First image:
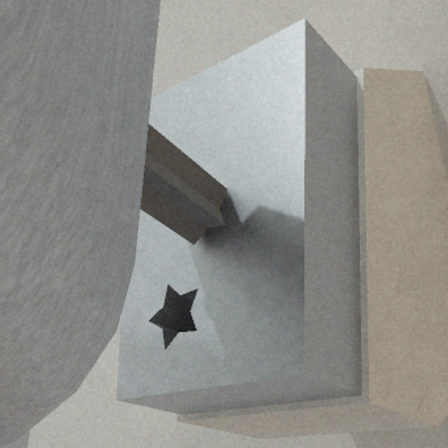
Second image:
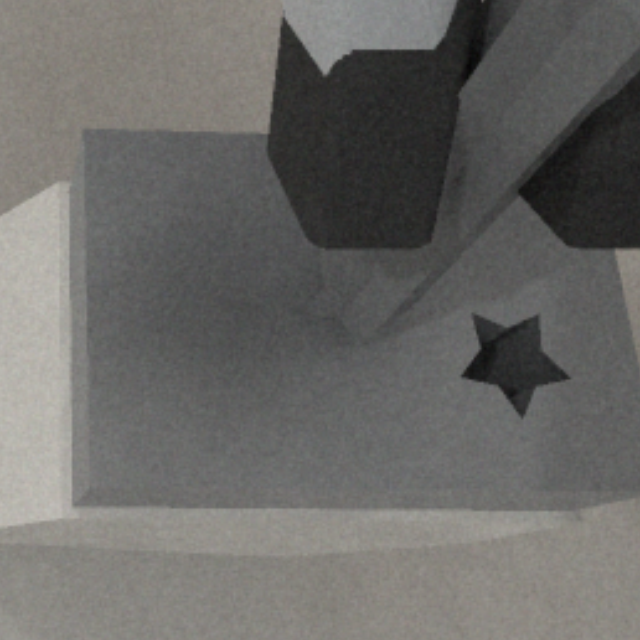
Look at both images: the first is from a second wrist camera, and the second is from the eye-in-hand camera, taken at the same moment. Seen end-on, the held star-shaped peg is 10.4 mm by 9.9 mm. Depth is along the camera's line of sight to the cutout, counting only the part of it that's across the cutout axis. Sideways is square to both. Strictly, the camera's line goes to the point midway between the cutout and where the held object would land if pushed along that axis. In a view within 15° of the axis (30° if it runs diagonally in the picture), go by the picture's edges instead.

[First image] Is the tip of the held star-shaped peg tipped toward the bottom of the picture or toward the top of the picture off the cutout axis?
Down

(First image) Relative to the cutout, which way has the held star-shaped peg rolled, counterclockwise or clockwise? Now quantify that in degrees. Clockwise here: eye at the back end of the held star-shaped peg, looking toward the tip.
0.0°
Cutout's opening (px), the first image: (174, 314)
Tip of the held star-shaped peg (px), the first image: (204, 213)
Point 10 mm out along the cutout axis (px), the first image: (131, 298)
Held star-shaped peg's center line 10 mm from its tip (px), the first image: (166, 185)
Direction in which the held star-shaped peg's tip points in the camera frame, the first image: [0.59, 0.23, 0.77]
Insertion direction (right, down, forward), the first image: [0.64, 0.17, 0.75]
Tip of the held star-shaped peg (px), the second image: (354, 296)
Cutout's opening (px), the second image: (512, 359)
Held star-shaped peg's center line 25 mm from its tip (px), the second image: (439, 189)
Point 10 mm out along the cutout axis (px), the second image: (564, 334)
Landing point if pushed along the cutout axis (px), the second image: (352, 298)
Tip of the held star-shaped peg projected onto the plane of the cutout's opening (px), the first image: (206, 215)

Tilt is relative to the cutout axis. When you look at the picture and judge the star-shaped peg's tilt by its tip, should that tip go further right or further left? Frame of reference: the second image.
The tip should go further left.

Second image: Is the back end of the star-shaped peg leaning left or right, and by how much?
Left, 3.4°
